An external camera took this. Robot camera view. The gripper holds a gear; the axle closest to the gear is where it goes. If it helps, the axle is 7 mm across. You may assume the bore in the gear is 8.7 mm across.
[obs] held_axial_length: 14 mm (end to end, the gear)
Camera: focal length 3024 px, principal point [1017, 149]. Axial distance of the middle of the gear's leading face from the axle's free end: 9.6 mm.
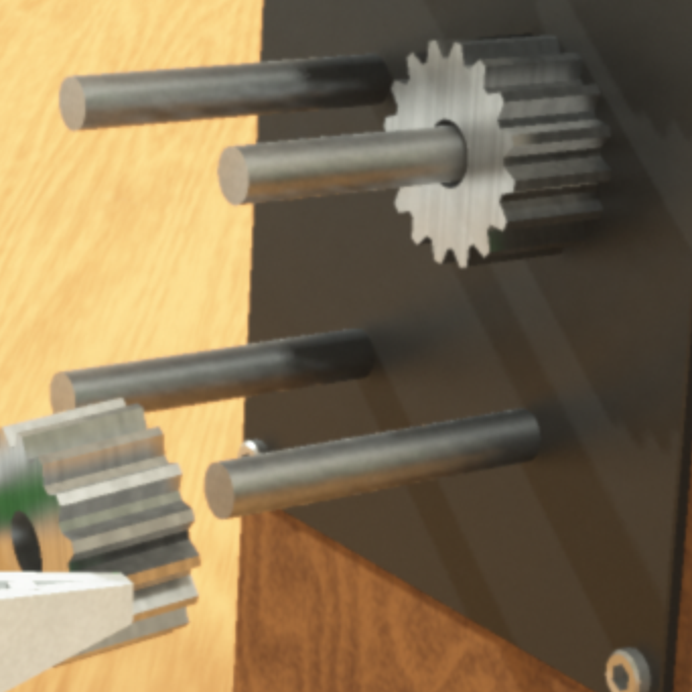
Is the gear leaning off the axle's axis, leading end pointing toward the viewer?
yes
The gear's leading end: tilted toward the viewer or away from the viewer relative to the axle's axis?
toward
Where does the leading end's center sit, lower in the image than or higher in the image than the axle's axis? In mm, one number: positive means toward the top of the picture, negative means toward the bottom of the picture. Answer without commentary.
-1.3
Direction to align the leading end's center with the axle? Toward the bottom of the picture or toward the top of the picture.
up
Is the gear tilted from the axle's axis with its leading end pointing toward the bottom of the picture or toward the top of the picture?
up
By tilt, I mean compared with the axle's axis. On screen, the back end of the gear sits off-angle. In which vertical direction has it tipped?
Down
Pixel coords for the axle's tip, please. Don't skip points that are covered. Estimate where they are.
[218, 490]
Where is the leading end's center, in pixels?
[145, 515]
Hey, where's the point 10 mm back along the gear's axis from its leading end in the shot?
[64, 537]
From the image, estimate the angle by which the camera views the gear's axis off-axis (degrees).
68.6
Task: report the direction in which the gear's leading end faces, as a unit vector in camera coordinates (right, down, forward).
[0.76, -0.18, 0.62]
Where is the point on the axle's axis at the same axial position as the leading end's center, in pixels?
[145, 504]
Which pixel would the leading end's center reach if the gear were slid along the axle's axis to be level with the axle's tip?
[219, 501]
